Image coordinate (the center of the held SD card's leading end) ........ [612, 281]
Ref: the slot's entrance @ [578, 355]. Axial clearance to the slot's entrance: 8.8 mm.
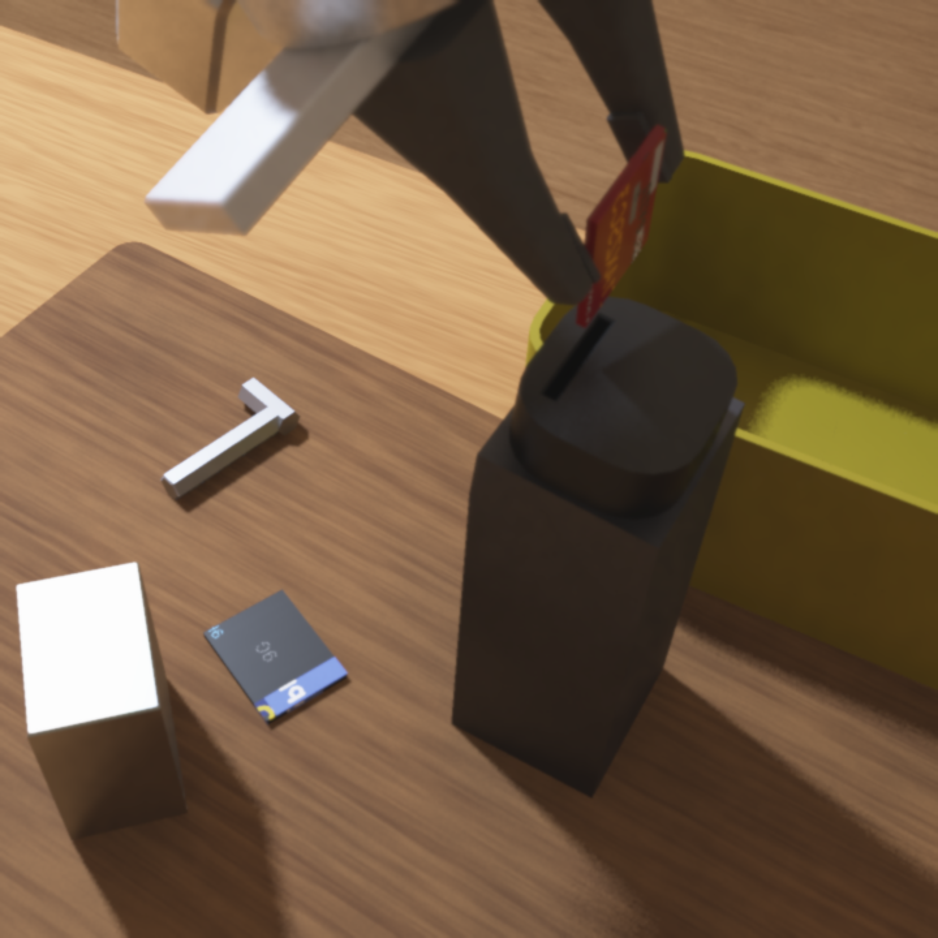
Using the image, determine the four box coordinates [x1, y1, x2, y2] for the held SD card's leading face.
[575, 236, 647, 329]
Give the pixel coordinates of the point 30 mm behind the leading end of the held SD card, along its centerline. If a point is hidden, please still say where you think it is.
[626, 180]
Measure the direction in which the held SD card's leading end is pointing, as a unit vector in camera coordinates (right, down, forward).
[0.01, 0.45, 0.89]
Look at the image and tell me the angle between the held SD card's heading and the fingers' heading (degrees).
31.7°
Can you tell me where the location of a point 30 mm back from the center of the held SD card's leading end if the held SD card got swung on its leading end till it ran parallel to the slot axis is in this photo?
[647, 157]
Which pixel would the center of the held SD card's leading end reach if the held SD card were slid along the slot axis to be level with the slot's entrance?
[603, 314]
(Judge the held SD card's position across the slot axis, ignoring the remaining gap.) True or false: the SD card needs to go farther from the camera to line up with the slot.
False
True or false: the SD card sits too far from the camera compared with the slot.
True
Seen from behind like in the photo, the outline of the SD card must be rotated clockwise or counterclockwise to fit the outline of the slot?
counterclockwise
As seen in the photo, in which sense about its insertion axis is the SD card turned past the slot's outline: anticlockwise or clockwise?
clockwise
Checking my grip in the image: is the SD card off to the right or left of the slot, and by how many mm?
Right, 2 mm
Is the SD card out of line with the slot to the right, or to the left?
right
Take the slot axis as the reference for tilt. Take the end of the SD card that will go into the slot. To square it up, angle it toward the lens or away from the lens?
Toward the lens
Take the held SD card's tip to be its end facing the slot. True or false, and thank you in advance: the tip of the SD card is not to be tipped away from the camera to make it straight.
True
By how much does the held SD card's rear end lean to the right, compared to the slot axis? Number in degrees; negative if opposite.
-4.5
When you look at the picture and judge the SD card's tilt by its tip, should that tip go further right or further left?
The tip should go further left.
